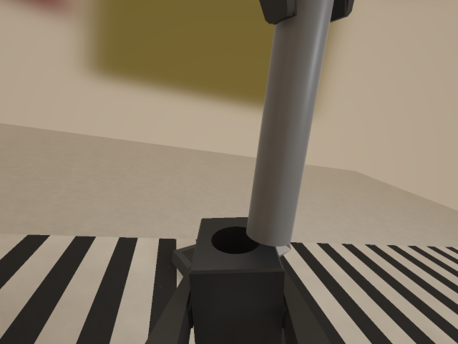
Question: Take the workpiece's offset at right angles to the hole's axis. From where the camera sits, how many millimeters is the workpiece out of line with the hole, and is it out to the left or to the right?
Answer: 12.7 mm, to the right
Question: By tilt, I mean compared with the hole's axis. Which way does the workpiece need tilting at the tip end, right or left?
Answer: Right
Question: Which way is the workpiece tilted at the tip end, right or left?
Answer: Left
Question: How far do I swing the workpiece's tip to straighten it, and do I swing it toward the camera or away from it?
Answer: 6°, away from the camera
